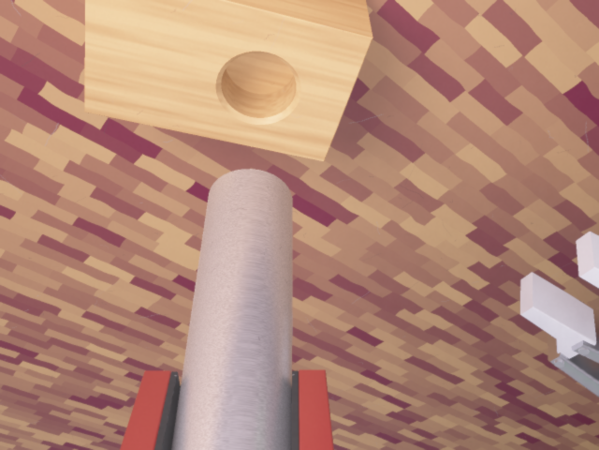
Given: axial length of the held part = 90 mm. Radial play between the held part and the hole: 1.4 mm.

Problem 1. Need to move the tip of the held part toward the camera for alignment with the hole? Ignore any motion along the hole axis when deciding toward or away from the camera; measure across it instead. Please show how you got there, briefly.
Tip at (250, 200), hole at (258, 89)
Gap along the axis ≈ 63.5 mm
Pushed straight in, it lands at (258, 92)
Its miss has a component of 2.5 px away from the camera
Scale that way ≈ 2.11 px/mm
Offset = 2.5 / 2.11 = 1.2 mm
Final answer: yes
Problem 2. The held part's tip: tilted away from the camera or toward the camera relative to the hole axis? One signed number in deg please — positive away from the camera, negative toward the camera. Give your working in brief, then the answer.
Tip at (250, 200)
50 mm back along its center line: (241, 328)
If it were straight, that would be at (241, 328)
The difference has a component of 0.2 px toward the camera
At about 2.07 px/mm, that's 0.2 / 2.07 = 0.1 mm
Its rear end leans asin(0.1 / 50) = 0° that way
Final answer: 0
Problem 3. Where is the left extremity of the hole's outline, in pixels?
(220, 86)
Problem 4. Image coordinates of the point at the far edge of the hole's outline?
(256, 120)
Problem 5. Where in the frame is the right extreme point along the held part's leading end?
(292, 204)
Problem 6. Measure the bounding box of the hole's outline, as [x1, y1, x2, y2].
[220, 56, 295, 120]
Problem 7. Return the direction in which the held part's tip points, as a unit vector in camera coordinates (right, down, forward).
[-0.01, -0.72, 0.69]
